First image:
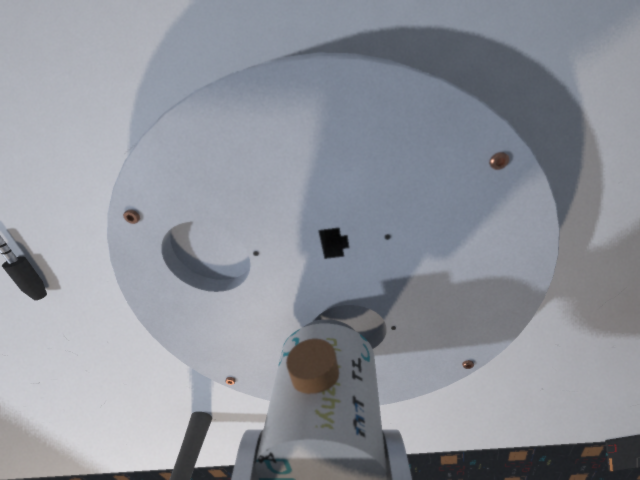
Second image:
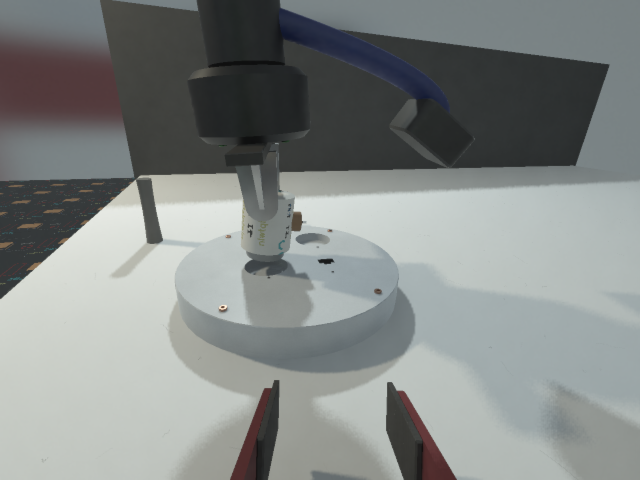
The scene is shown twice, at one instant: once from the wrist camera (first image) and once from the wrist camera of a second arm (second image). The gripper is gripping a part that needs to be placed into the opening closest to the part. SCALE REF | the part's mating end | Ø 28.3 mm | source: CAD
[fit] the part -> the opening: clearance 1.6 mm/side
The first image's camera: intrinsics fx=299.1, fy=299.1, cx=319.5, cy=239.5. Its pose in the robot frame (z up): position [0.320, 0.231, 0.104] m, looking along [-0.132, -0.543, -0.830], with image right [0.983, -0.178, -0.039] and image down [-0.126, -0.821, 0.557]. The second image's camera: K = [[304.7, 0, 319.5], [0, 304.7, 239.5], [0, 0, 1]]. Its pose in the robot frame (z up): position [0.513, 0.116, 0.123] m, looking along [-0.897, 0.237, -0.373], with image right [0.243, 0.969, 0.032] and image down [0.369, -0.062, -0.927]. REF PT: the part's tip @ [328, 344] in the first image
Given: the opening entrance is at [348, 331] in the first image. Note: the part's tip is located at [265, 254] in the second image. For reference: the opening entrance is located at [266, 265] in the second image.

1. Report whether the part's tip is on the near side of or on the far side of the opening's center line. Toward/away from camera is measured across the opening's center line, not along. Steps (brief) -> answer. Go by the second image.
The second image: tip at [265, 254], opening at [266, 265]
The first image: tip at [328, 344], opening at [348, 331]
Let g be the gap along the axis, d the offset away from the second image's camera, and s the offset to the right in the second image
s ≈ -0.7 mm
In the second image it looks 8.6 mm out along the axis: 0.89 g + 0.45 d = 8.6
In the first image it looks -8.5 mm across the axis (right is positive): -1.0 d - 0.03 s = -8.5
Solving: g = 5.4 mm, d = 8.5 mm
Answer: far side
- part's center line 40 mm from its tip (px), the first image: [321, 451]
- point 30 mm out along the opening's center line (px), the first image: [352, 403]
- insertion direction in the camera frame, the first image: [0.04, -0.56, 0.83]
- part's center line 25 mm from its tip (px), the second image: [267, 222]
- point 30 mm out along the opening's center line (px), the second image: [264, 227]
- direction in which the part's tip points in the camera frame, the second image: [-0.13, 0.93, 0.33]
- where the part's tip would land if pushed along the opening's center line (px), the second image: [265, 260]
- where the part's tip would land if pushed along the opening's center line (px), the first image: [328, 333]
